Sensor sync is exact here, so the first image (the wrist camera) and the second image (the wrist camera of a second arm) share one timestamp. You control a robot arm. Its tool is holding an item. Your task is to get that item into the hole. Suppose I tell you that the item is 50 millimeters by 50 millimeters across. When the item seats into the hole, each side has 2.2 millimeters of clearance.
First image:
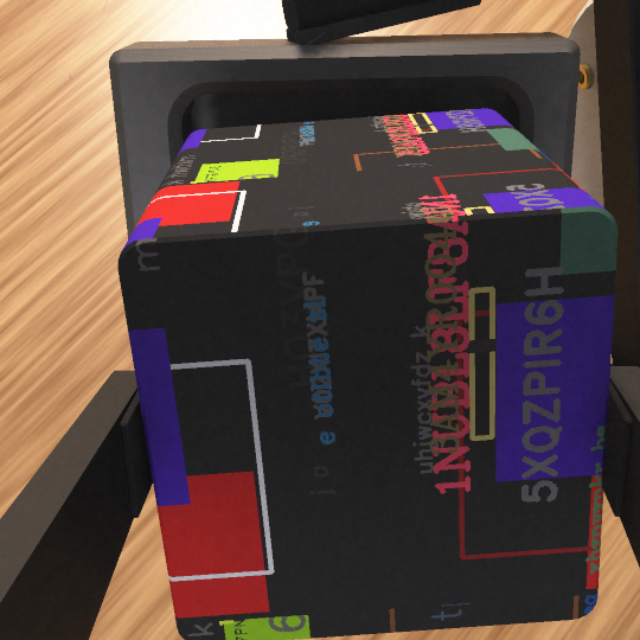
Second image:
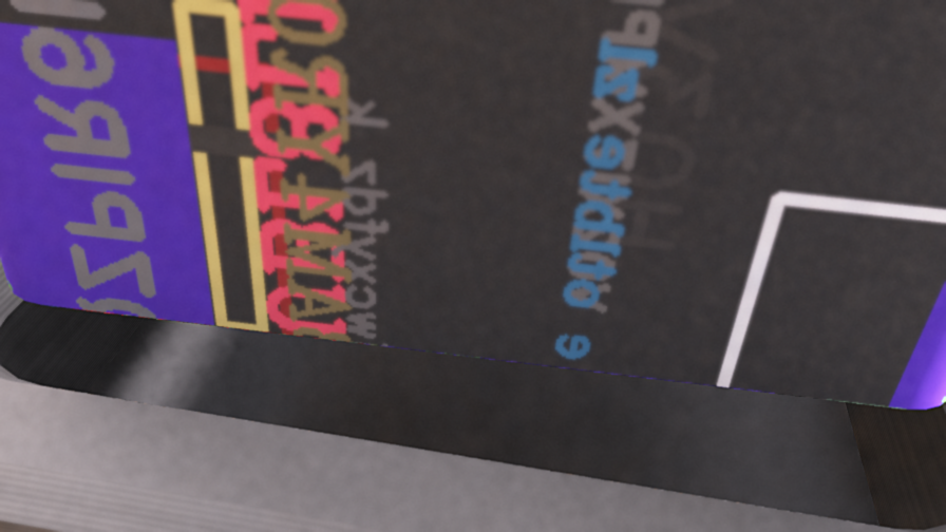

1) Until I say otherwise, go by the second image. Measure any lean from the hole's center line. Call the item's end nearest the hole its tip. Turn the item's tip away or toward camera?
toward

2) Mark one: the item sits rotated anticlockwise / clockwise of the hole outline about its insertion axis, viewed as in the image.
anticlockwise

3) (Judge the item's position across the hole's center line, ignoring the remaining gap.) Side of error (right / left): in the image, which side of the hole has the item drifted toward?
Left

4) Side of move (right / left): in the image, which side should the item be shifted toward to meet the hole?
Right

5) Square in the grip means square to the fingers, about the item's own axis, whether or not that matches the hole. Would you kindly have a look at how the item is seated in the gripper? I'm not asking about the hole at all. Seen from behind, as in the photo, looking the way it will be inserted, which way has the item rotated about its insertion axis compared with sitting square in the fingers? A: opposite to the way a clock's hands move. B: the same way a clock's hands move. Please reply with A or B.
A

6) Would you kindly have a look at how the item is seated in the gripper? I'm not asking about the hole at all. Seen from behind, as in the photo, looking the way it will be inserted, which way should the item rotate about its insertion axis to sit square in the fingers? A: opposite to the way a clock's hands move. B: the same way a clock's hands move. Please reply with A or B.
B
